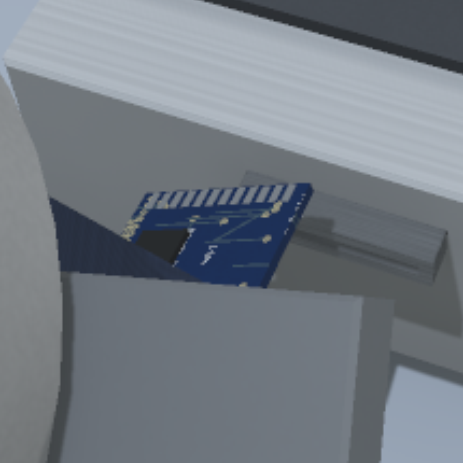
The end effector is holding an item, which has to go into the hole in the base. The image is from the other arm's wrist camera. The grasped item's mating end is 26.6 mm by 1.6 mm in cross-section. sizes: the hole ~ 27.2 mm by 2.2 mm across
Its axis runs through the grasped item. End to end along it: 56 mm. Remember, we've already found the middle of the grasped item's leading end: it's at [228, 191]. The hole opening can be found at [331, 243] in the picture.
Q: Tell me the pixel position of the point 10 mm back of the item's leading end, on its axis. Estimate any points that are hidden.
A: [203, 237]
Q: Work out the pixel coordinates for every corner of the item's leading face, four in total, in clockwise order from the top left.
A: [146, 192], [310, 181], [314, 190], [151, 200]
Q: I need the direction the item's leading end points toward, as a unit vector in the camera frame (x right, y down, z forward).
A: [0.28, -0.65, 0.71]
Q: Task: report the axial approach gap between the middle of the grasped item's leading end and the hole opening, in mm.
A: 3
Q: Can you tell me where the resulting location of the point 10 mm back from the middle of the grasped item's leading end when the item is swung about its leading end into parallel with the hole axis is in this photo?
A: [200, 247]
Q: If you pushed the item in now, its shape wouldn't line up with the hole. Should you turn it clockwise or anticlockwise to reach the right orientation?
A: Turn it clockwise.
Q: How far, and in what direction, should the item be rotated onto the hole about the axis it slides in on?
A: 23 degrees clockwise
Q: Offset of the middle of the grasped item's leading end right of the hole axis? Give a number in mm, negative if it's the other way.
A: -17
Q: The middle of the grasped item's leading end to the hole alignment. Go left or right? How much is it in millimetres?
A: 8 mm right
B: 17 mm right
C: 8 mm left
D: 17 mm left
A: B
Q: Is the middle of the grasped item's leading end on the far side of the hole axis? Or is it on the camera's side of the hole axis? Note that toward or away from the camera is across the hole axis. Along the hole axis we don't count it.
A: Camera's side
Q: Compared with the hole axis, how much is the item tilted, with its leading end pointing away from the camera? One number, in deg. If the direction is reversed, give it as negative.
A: +13
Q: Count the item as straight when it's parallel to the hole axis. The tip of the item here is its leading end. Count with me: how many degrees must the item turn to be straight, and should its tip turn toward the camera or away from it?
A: 13 degrees, toward the camera.
